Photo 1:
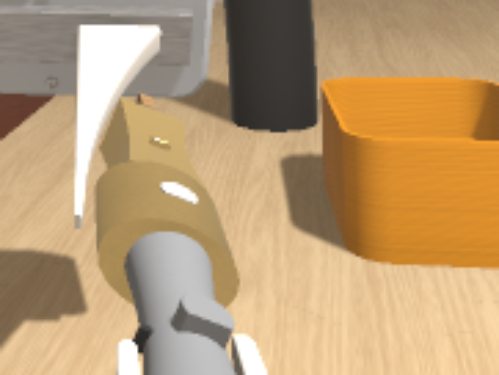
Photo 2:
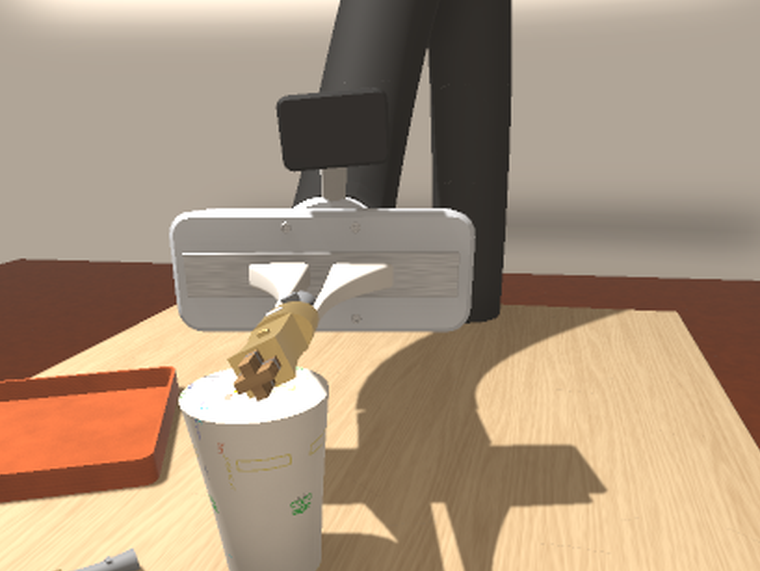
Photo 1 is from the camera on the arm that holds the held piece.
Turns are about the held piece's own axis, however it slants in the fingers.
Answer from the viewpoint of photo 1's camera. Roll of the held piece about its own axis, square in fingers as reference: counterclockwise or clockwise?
clockwise
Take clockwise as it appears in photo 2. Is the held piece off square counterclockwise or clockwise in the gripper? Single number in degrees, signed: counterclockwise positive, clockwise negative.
25.1
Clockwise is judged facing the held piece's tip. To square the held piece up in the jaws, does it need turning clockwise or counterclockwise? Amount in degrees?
clockwise, 25.1°
